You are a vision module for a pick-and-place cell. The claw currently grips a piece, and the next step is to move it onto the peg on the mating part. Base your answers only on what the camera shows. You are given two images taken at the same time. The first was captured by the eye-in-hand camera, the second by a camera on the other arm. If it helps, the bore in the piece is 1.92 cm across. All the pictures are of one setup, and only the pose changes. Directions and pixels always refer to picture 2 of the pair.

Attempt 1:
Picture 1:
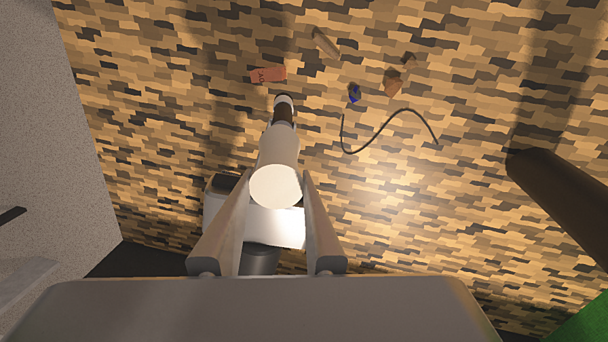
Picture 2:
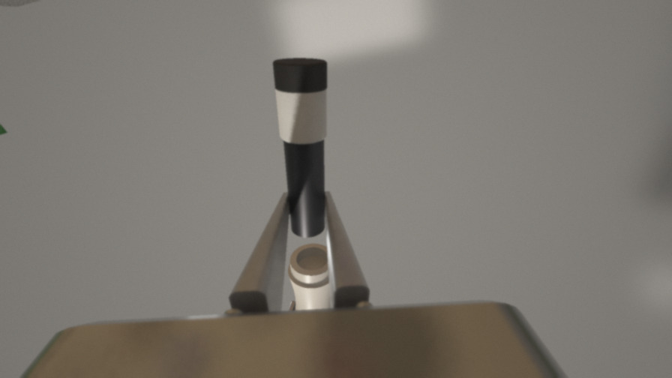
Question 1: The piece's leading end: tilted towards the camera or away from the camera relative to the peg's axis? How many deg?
0 deg
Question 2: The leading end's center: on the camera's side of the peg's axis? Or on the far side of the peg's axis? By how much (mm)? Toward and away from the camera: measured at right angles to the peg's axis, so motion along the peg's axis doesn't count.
far side, 2.7 mm
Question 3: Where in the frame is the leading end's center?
(312, 258)
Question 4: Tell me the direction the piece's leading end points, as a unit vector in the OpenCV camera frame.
[0.01, -0.86, -0.51]

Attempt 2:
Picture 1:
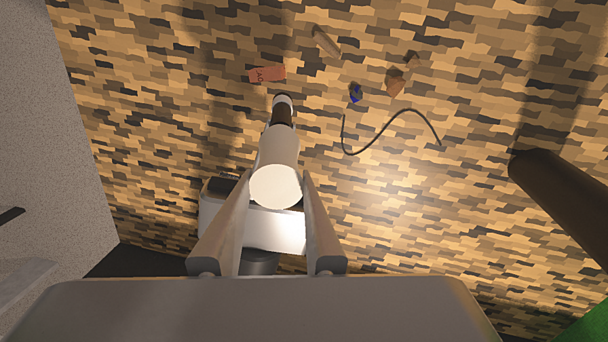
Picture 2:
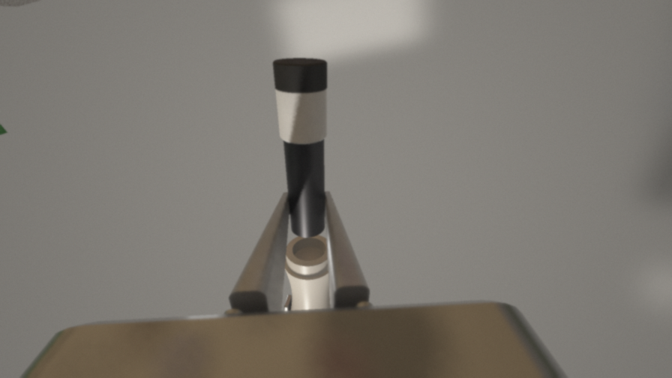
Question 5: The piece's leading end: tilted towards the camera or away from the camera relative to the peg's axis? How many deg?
0 deg
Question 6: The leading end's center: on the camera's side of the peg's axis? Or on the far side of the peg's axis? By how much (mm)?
0.0 mm
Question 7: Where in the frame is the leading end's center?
(309, 248)
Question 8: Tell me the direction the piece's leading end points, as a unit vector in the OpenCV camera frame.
[0.01, -0.86, -0.51]

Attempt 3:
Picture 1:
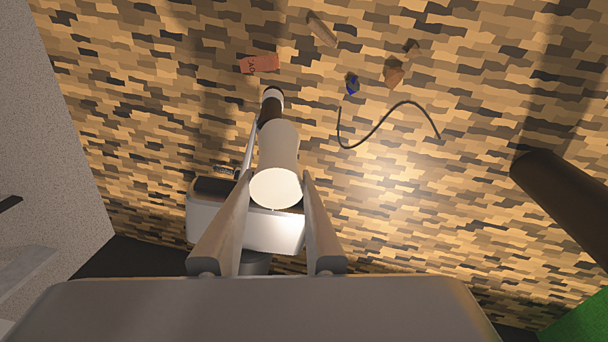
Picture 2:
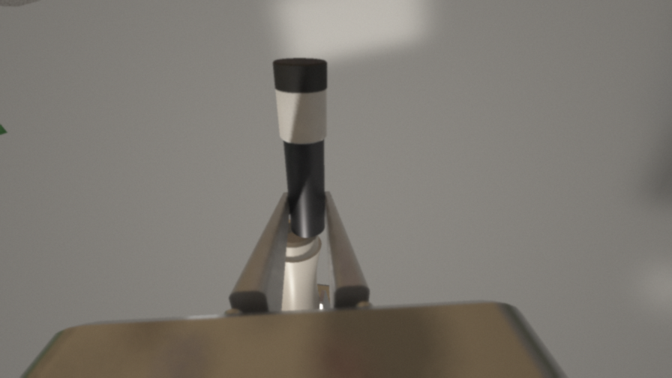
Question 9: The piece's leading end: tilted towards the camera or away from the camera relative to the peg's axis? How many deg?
away, 3 deg
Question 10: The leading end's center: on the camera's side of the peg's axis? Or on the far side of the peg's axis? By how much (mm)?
far side, 2.3 mm
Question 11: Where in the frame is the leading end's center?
(294, 231)
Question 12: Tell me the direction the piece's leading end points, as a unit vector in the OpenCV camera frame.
[0.03, -0.88, -0.47]

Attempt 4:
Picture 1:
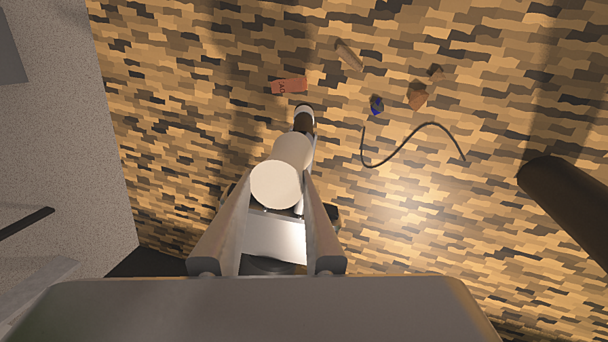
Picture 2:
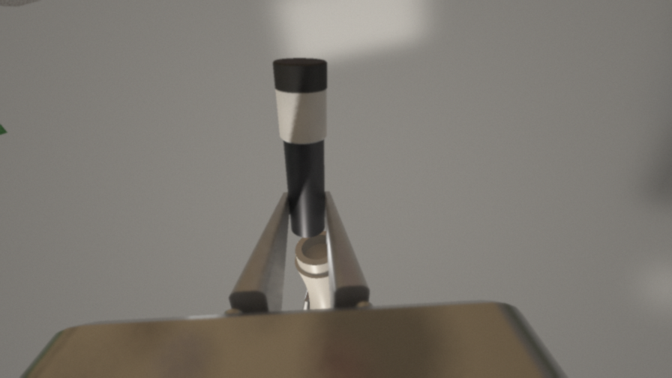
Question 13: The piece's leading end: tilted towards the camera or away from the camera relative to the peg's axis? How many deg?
towards, 2 deg
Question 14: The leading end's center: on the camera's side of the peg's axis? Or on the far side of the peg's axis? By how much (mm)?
camera's side, 1.4 mm
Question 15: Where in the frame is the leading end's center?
(318, 246)
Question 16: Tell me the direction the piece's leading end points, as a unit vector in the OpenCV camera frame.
[-0.11, -0.82, -0.56]
